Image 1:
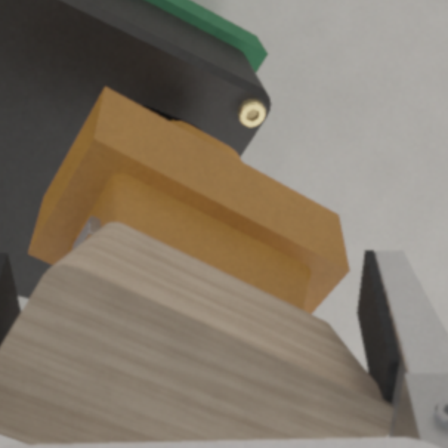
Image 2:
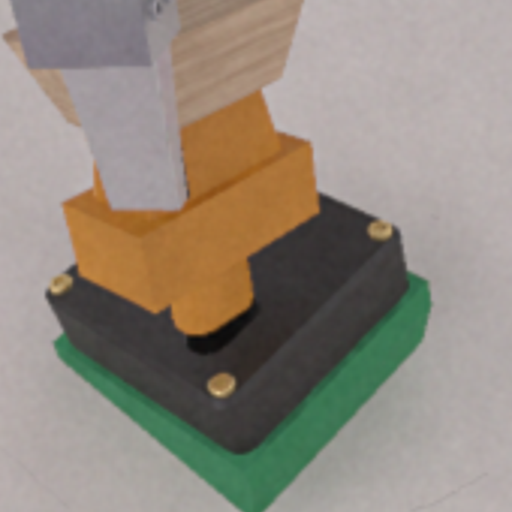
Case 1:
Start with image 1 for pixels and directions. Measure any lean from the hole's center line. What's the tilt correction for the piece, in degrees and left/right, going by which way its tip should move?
13° left

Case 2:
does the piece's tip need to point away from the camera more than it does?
no

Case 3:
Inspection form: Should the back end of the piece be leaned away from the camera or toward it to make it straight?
The back end should be leaned 7° away from the camera.

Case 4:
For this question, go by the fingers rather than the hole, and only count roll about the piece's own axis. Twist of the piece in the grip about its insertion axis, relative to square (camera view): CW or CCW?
CW

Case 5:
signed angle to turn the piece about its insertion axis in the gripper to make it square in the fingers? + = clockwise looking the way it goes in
-32°

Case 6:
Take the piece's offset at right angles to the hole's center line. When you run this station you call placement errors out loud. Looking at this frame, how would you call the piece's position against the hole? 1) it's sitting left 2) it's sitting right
2

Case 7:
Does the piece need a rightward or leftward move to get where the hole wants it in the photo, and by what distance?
Leftward, 6.1 mm

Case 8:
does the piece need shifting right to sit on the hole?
no
